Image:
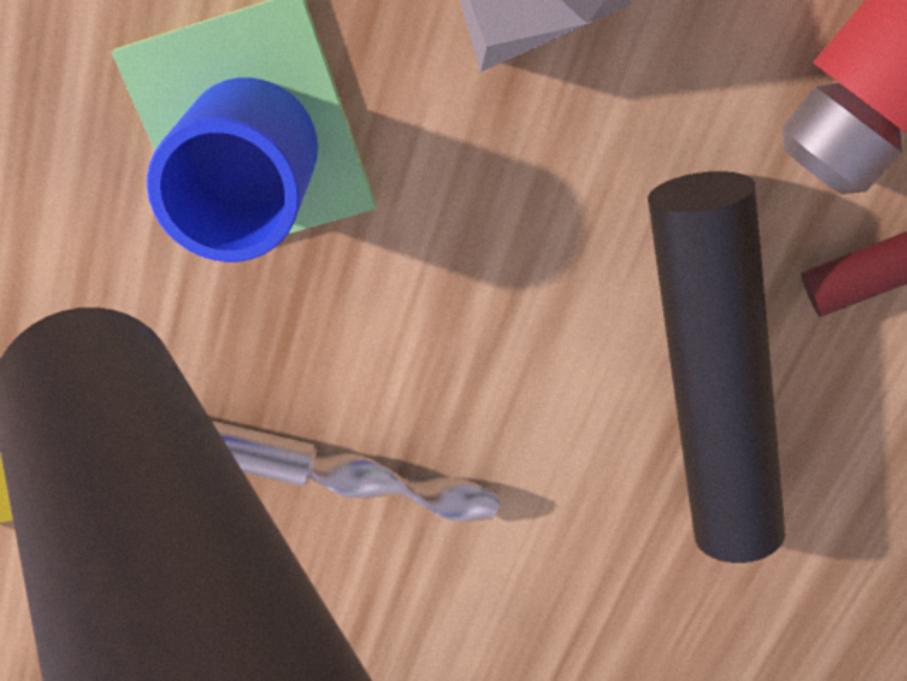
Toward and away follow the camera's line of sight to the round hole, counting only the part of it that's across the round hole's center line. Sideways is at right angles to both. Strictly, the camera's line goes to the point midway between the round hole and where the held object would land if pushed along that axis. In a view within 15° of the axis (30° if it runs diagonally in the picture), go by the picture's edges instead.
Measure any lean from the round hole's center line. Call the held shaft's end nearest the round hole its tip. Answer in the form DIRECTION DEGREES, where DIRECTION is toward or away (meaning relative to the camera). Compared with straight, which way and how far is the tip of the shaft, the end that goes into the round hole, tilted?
away 20
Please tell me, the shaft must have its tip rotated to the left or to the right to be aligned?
To the right.
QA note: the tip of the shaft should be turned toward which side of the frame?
Right
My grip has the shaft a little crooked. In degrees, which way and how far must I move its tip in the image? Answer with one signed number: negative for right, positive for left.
-18°
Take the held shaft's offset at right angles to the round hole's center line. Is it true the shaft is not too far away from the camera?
No
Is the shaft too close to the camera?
No.
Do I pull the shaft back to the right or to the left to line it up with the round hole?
right
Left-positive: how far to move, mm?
-1.9 mm
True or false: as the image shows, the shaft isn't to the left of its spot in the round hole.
False
